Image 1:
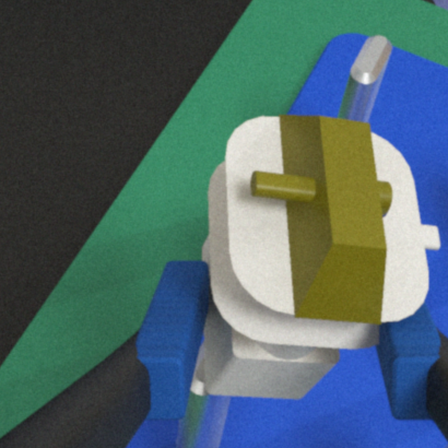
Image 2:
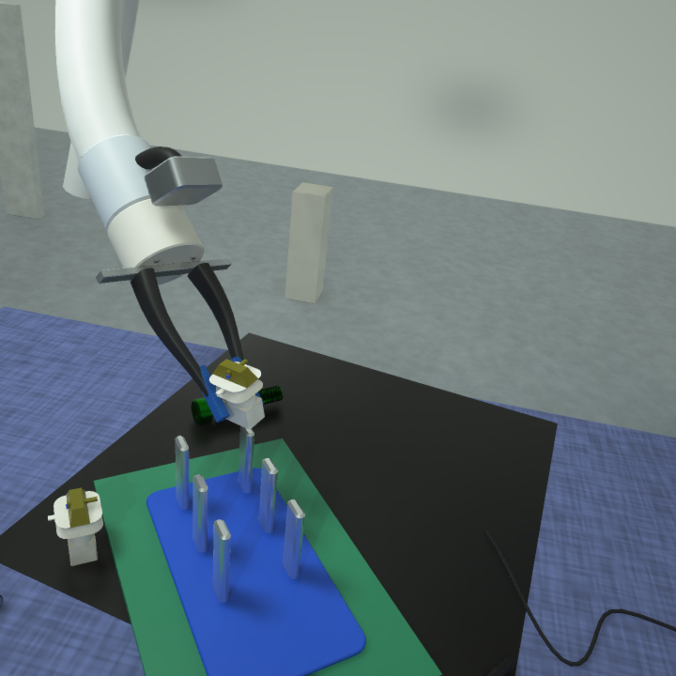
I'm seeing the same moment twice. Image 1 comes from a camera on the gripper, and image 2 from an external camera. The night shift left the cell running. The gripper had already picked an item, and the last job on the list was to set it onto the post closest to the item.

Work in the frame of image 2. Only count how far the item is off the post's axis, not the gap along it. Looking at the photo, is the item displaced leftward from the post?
Yes

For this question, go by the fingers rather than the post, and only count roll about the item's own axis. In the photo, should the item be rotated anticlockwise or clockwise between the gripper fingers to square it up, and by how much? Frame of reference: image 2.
It should be rotated 4° clockwise between the fingers.

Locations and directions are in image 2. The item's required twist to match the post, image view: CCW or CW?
CW

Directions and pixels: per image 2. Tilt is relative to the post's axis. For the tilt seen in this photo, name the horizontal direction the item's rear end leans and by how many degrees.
Left, 10°

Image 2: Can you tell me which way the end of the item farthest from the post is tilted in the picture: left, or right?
Left

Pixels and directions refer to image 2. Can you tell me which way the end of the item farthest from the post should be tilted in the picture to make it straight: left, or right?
Right

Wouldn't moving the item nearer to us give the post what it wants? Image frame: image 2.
No

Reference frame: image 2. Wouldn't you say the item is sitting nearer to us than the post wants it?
Yes

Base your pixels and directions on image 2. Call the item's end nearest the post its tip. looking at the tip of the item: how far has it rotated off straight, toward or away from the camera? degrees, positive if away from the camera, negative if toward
+4°

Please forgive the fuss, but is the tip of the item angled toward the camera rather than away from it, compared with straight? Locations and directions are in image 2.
No

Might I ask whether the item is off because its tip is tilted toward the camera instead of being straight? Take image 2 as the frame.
No
